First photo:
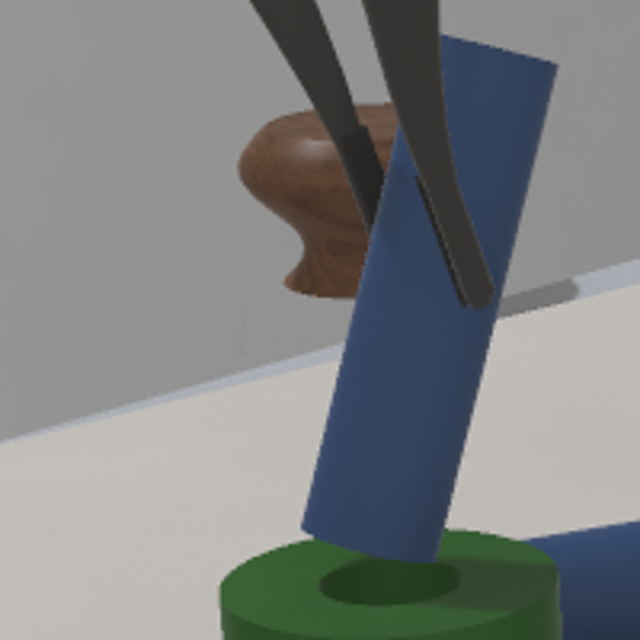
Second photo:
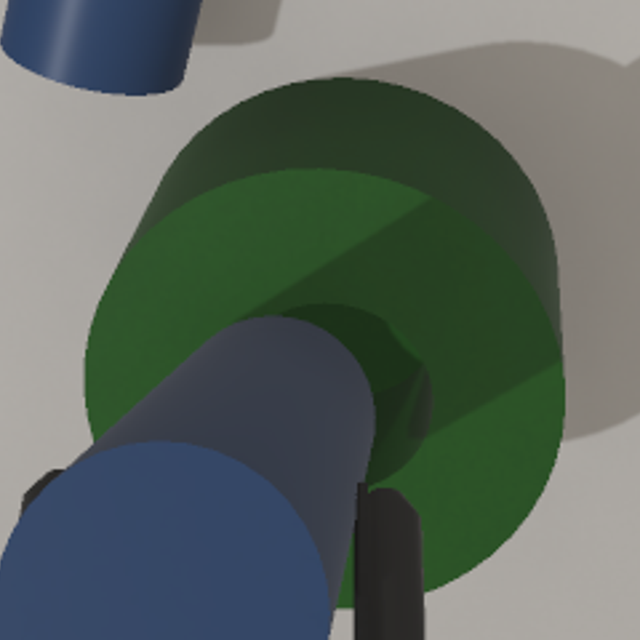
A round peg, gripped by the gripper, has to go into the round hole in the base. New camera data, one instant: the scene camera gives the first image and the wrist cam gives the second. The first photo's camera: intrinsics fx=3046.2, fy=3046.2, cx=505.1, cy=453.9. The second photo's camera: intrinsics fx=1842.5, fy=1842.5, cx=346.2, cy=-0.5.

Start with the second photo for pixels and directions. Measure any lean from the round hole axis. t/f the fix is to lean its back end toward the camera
false
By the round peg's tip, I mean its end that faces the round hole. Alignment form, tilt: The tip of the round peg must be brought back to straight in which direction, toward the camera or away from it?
The tip must be brought back 19° toward the camera.
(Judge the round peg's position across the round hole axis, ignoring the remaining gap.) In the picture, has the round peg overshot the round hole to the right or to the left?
It has overshot to the left.
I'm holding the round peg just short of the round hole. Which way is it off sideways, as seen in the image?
Left.
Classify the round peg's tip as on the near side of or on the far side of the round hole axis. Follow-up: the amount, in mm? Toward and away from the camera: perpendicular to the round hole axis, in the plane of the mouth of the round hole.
Far side, 1.1 mm
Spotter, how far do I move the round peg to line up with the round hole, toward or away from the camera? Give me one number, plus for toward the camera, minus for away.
+1.1 mm
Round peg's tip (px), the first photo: [368, 543]
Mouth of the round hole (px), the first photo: [390, 581]
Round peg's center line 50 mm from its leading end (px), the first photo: [457, 182]
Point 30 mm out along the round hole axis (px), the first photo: [378, 365]
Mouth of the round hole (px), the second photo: [329, 398]
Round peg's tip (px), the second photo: [273, 418]
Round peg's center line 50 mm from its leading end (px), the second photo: [203, 540]
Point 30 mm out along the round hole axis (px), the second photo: [293, 577]
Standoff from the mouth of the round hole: 4.2 mm
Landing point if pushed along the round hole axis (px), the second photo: [278, 397]
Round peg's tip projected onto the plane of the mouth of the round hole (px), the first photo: [370, 573]
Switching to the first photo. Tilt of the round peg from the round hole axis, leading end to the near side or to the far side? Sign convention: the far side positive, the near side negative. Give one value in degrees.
-9
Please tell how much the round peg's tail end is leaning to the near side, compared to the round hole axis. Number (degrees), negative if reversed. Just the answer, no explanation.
-9
